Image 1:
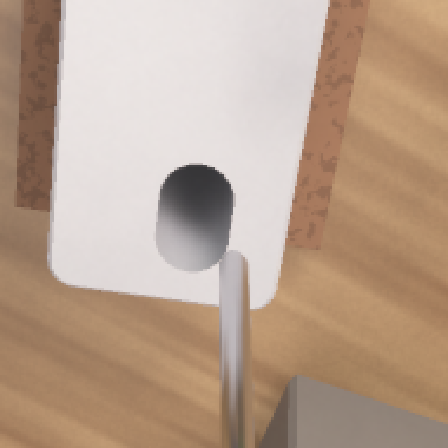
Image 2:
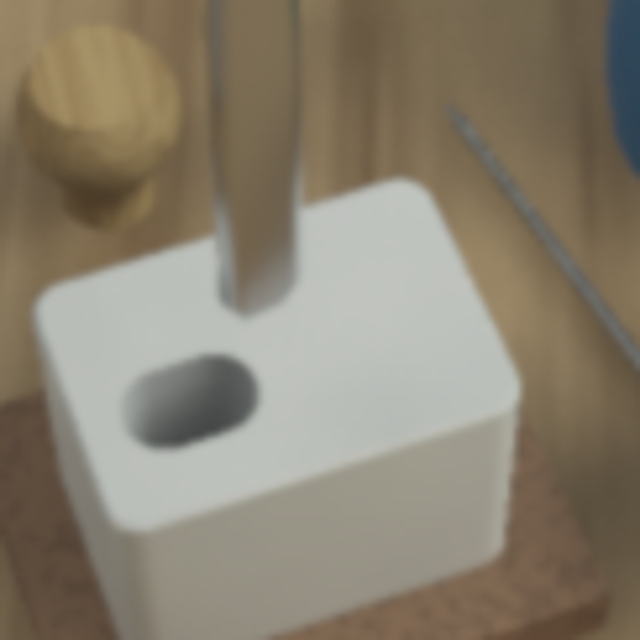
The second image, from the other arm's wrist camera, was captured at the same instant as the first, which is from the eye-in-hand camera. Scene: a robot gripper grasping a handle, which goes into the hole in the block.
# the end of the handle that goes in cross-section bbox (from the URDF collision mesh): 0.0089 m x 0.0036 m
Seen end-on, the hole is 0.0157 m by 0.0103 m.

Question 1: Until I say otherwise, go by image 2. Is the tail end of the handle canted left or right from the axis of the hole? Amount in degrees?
0.3 degrees right
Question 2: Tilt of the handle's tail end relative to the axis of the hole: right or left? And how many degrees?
0.3 degrees right
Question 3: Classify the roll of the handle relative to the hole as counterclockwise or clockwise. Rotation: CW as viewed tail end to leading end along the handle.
counterclockwise
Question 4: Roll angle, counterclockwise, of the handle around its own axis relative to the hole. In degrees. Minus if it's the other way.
8.2
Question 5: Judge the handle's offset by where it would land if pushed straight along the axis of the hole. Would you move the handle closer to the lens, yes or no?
No
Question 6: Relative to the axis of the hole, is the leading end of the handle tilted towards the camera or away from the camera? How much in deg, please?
2.7 degrees away
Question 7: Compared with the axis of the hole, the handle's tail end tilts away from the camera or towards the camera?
towards
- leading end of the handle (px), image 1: [233, 269]
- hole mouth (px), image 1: [194, 219]
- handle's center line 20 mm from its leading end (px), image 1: [235, 361]
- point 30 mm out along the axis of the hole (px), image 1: [182, 338]
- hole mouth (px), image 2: [189, 401]
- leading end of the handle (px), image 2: [261, 303]
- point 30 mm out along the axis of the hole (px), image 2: [175, 254]
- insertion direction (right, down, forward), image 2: [0.04, 0.58, 0.81]
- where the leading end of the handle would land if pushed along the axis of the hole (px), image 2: [266, 420]
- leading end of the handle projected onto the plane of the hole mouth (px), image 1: [239, 175]
